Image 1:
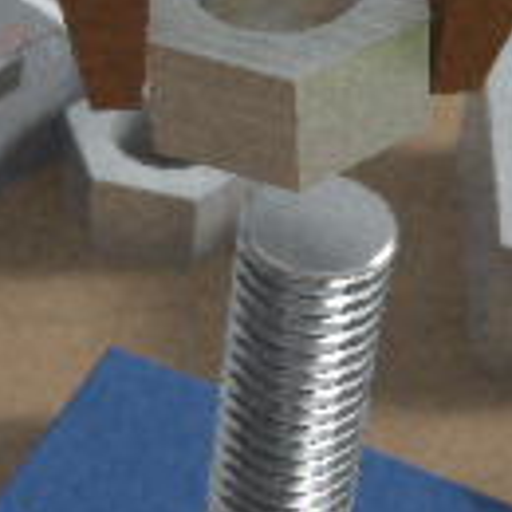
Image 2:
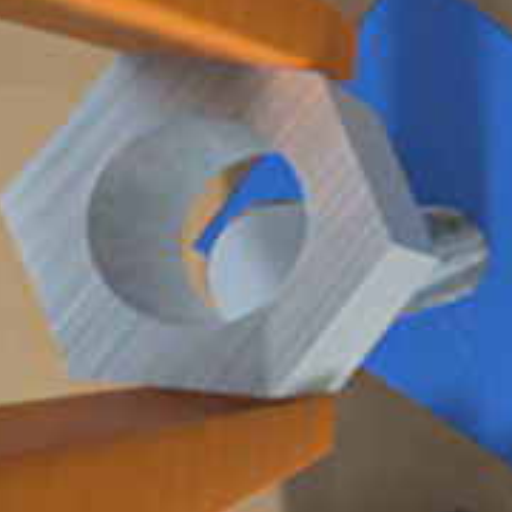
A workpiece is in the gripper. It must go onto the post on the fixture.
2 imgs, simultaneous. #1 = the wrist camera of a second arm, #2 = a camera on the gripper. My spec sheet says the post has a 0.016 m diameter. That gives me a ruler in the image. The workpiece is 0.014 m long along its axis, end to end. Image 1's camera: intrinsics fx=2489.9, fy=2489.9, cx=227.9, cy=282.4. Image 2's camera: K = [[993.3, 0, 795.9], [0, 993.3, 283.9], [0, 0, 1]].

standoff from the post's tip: 13 mm
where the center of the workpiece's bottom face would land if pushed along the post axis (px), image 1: (271, 191)
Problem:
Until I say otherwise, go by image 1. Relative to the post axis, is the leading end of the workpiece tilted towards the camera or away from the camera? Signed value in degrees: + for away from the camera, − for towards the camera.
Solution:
+2.9
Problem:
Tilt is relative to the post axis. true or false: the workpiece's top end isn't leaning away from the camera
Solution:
true
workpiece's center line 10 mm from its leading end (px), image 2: (220, 227)
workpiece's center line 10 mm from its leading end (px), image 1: (280, 6)
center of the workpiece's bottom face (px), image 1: (283, 89)
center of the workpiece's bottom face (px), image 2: (275, 241)
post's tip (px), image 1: (318, 221)
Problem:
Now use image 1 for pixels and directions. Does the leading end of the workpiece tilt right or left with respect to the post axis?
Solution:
right
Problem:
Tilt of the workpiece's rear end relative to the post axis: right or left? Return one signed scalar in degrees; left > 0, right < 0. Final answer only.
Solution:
+7.0
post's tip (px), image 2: (281, 274)
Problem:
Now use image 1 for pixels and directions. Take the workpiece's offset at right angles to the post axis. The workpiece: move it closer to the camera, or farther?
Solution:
Closer
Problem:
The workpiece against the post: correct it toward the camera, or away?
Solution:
toward the camera
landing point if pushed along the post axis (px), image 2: (328, 239)
